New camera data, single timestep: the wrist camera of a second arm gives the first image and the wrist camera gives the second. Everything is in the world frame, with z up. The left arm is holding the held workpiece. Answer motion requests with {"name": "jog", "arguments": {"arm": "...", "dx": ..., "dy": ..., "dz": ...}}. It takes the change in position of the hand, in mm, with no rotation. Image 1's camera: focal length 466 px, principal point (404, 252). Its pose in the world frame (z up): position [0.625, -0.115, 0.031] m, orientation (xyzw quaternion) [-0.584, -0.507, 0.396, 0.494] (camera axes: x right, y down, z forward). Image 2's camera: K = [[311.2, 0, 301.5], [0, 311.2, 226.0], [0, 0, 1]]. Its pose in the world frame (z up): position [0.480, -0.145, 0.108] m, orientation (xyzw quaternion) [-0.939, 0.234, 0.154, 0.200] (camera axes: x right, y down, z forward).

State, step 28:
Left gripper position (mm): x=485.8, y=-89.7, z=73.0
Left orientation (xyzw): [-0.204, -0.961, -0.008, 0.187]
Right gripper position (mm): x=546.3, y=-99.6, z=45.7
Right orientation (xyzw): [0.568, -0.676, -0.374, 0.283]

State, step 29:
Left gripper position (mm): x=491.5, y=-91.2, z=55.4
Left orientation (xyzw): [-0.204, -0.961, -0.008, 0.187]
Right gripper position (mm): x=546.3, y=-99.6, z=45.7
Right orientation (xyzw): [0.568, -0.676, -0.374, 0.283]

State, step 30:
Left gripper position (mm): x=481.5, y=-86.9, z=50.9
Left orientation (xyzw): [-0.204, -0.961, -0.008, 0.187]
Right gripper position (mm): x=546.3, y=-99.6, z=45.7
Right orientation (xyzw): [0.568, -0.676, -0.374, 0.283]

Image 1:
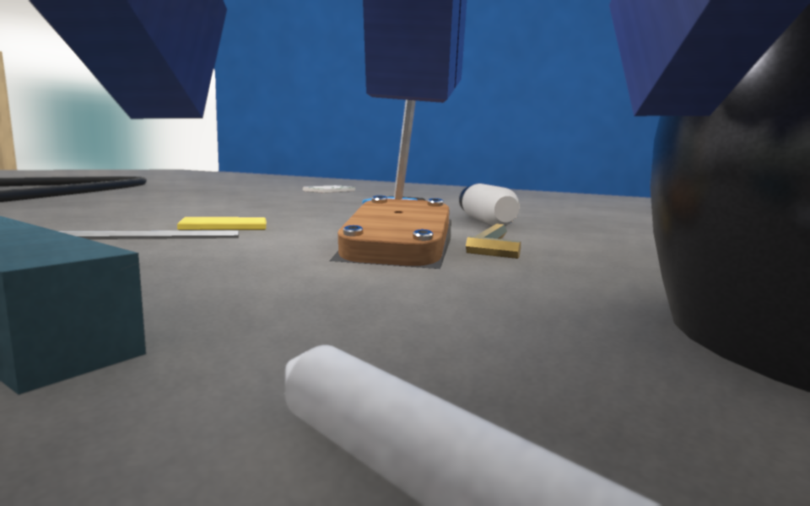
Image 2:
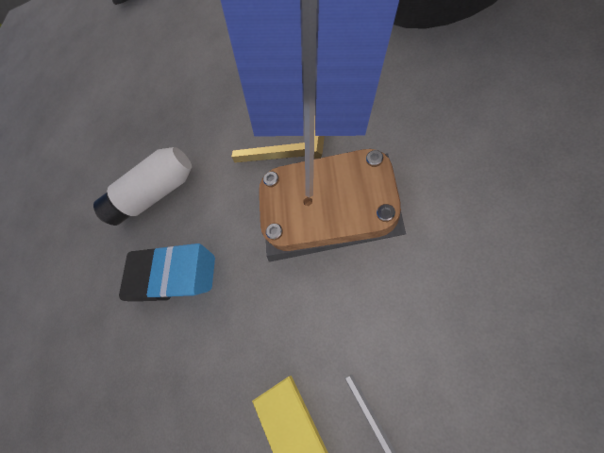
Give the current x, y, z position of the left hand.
x=481.5, y=-86.9, z=50.9

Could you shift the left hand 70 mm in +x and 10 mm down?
{"name": "jog", "arguments": {"arm": "left", "dx": 70.0, "dy": 0.0, "dz": -10.0}}
